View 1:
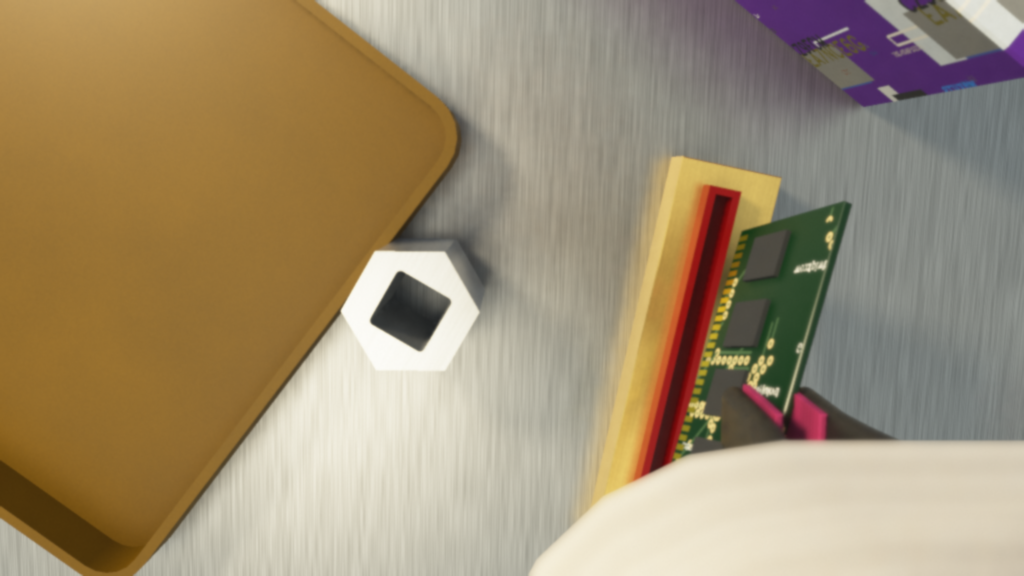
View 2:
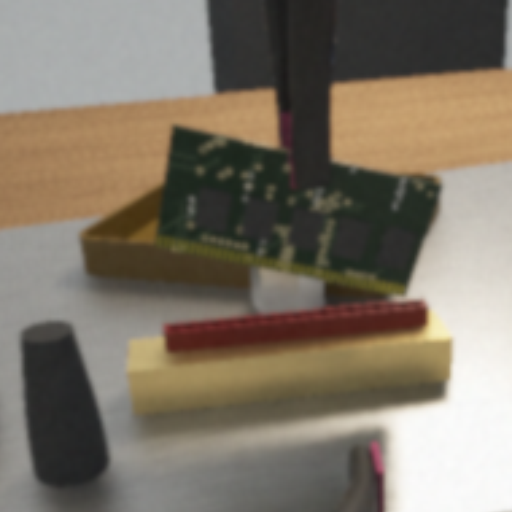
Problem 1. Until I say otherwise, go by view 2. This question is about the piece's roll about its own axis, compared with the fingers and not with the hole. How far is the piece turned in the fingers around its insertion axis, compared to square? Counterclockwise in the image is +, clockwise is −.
-19°

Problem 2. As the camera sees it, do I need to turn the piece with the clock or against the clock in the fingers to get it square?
against

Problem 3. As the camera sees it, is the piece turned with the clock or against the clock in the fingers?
with

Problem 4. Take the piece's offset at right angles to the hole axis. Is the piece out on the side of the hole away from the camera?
No

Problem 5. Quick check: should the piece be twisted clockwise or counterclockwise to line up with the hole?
counterclockwise

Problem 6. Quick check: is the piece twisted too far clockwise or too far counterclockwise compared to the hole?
clockwise

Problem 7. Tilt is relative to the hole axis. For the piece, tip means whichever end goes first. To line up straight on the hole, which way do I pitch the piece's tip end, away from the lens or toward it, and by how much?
Toward the lens, 9°

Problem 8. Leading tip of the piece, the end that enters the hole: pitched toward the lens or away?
Away

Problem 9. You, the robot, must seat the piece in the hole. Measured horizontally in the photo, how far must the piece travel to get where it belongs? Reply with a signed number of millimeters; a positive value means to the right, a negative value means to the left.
+4.0 mm

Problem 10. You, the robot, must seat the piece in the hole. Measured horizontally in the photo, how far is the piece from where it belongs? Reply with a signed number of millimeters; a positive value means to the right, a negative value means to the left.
-4.0 mm

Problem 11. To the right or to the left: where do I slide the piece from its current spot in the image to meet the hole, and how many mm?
To the right, 4.0 mm

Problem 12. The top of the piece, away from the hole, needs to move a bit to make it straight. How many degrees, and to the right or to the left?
15° to the left

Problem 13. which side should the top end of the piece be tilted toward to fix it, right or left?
left

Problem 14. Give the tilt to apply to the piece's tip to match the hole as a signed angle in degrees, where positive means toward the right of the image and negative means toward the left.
+15°
